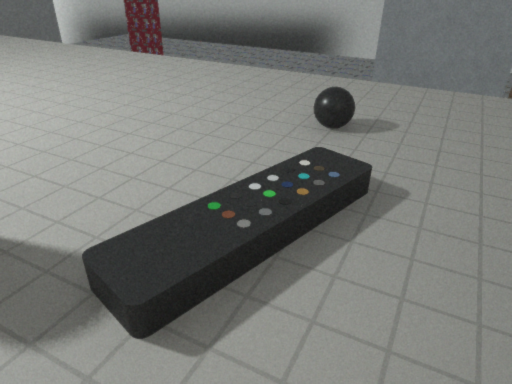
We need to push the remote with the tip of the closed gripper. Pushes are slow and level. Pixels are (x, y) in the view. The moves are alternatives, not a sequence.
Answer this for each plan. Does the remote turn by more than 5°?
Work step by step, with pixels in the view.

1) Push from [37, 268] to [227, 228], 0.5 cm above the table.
Center of mass: [254, 215]
The line of the push goes through the center of mass.
The fingertip meets that side 66° from head-on, so it slides along it, and the force ends up right of the center of mass.
That turns it counterclockwise.
Answer: Yes.

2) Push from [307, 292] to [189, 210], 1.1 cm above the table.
Center of mass: [254, 215]
Looking along the push, its line passes 2.6 cm left of the center of mass.
Pushing on the left turns it clockwise.
Answer: Yes.

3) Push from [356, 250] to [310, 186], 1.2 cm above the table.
Center of mass: [254, 215]
Looking along the push, its line passes 4.2 cm right of the center of mass.
Pushing on the right turns it counterclockwise.
Answer: Yes.

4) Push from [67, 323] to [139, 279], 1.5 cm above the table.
Center of mass: [254, 215]
Looking along the push, its line passes 0.1 cm right of the center of mass.
That leaves almost no lever to turn it.
Answer: No.
